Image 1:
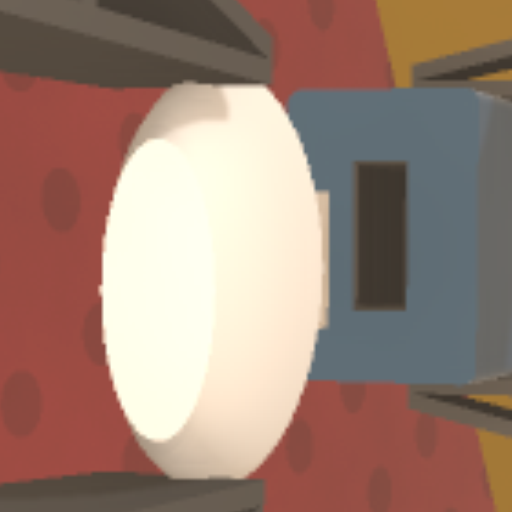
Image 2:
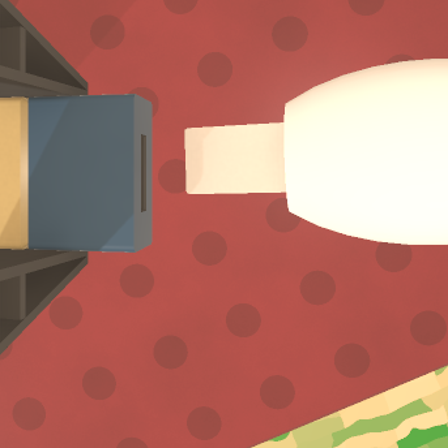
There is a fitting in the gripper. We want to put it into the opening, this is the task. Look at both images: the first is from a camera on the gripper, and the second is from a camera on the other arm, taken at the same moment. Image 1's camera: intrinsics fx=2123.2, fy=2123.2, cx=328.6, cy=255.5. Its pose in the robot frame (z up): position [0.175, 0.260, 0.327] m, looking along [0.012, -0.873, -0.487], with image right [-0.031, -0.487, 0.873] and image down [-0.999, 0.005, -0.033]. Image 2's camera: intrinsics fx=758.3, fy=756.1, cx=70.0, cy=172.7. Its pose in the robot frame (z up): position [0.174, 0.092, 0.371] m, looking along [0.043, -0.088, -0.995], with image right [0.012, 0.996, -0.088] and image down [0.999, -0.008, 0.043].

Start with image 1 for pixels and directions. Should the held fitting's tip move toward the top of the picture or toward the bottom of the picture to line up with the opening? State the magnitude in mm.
2 mm up

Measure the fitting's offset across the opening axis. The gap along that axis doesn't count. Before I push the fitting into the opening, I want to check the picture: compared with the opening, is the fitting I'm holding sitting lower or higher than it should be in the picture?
lower

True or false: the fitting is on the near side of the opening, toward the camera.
False

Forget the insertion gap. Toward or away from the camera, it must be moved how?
Toward the camera

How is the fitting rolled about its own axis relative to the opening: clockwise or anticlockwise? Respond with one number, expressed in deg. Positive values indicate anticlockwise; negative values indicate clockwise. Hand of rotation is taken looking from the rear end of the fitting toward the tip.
0

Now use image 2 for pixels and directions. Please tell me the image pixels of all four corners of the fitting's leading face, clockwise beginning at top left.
[184, 130], [189, 130], [191, 192], [186, 192]

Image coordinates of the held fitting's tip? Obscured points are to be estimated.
[188, 161]

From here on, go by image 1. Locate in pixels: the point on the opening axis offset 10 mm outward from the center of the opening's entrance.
[345, 234]

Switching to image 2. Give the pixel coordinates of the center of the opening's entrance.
[143, 173]

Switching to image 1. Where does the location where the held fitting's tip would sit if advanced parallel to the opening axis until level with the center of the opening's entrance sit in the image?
[336, 258]

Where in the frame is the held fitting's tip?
[310, 258]

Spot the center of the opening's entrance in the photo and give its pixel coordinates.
[380, 235]

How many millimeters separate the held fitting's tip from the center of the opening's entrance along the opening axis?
7 mm

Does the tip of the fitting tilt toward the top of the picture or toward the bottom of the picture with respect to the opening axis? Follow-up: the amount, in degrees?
2° up

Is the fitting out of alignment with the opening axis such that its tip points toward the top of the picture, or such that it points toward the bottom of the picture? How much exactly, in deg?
2° up

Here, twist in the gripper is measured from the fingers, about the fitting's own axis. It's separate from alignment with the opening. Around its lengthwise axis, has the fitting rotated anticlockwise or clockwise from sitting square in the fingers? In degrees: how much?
0°

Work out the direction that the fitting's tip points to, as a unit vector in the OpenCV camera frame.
[0.15, -0.03, 0.99]

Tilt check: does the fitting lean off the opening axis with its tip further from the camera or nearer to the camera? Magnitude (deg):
10° further

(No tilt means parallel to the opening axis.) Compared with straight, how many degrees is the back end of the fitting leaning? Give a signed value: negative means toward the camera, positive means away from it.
-10°

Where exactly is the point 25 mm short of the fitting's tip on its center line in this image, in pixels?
[258, 269]

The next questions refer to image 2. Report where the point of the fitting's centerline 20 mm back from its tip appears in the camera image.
[305, 156]

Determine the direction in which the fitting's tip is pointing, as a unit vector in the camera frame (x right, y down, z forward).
[-0.90, 0.03, 0.43]

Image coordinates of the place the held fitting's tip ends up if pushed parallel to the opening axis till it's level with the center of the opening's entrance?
[147, 161]

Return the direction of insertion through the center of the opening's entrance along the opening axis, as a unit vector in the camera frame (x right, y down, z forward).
[-0.96, 0.00, 0.27]

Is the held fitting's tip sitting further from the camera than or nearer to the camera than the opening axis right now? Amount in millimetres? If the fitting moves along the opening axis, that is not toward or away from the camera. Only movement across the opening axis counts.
4 mm further

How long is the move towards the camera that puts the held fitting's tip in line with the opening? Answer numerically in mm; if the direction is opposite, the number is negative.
4
